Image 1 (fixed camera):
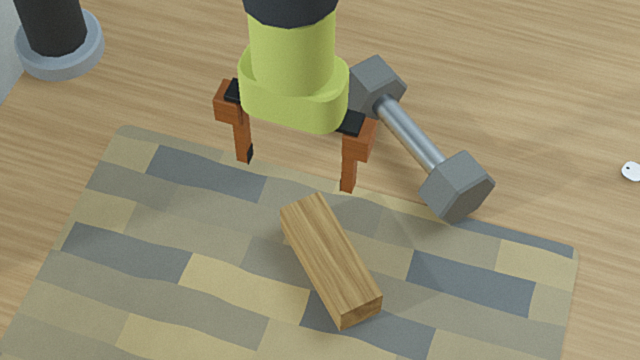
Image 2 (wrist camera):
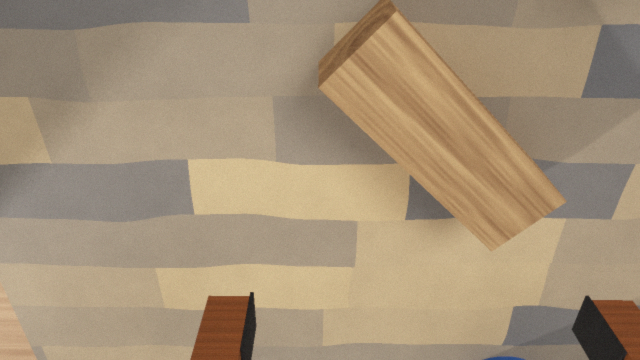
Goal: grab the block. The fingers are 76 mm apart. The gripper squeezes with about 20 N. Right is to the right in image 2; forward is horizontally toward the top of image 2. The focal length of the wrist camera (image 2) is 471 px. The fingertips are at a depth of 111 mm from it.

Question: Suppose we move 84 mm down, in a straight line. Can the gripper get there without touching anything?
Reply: Yes.

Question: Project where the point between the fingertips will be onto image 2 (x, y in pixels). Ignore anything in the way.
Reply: (379, 149)

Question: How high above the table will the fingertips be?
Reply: 49 mm

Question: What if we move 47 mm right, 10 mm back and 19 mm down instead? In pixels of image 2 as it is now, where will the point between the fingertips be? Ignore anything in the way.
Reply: (567, 285)
